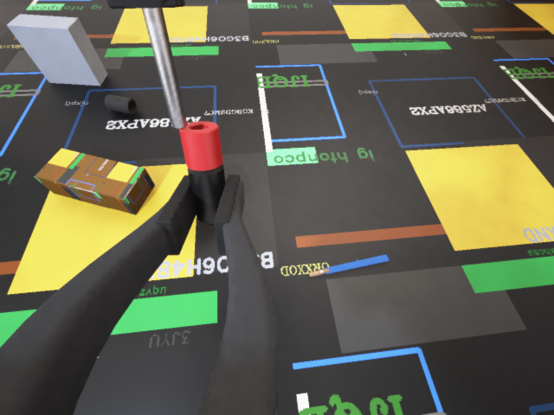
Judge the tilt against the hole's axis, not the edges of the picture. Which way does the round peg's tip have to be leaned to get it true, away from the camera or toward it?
Toward
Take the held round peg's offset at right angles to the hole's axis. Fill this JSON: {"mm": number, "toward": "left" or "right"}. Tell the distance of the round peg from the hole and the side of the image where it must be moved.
{"mm": 6.3, "toward": "right"}
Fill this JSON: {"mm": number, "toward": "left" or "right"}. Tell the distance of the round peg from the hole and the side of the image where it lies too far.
{"mm": 6.3, "toward": "left"}
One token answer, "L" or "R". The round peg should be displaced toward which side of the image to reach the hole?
R
